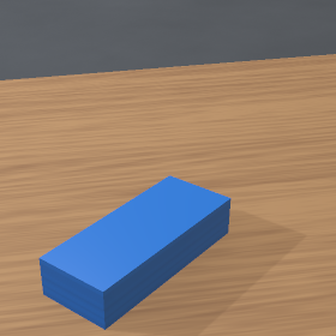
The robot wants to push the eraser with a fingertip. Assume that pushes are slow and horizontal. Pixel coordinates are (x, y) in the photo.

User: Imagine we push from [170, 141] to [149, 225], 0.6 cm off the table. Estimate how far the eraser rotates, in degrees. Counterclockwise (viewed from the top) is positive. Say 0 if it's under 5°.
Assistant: -25
